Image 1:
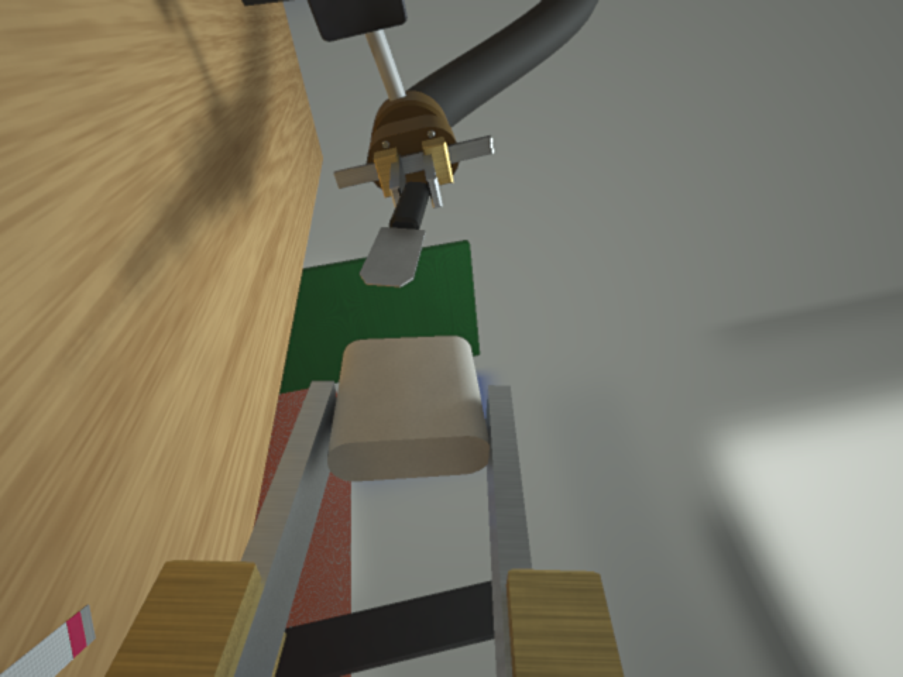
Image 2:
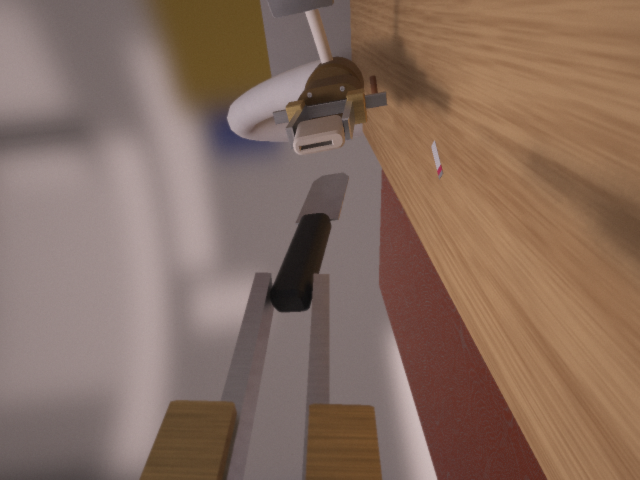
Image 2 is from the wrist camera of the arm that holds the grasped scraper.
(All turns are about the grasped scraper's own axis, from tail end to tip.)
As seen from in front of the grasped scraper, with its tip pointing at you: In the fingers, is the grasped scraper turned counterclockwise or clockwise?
clockwise
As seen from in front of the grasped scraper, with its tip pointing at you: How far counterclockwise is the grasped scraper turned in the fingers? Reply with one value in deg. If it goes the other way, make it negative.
-14
